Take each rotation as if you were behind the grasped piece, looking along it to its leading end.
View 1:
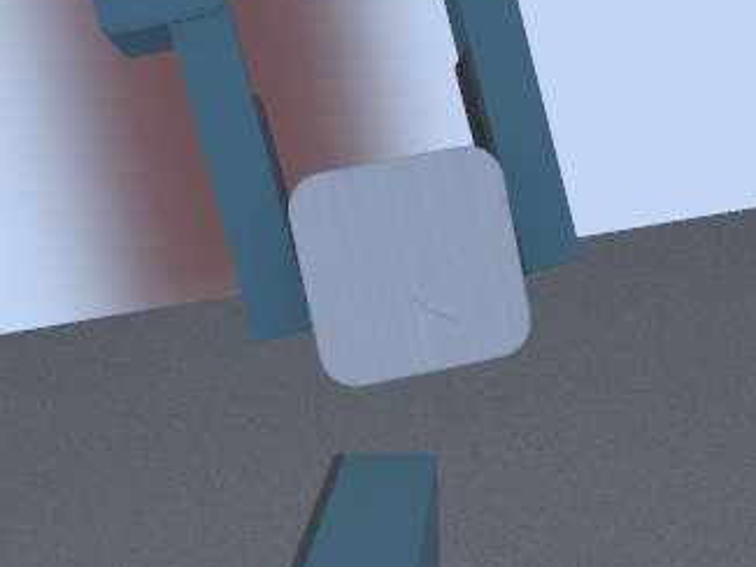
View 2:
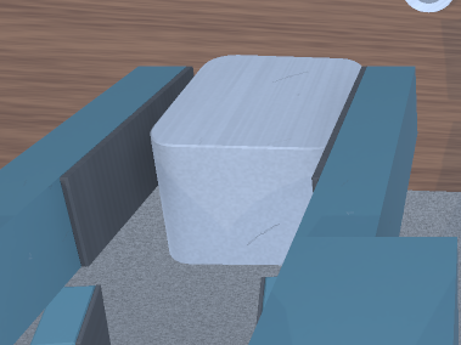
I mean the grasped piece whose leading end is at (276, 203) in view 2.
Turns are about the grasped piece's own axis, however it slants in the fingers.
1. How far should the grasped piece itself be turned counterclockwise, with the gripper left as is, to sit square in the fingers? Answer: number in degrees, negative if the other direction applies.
-3

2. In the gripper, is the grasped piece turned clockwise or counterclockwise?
counterclockwise
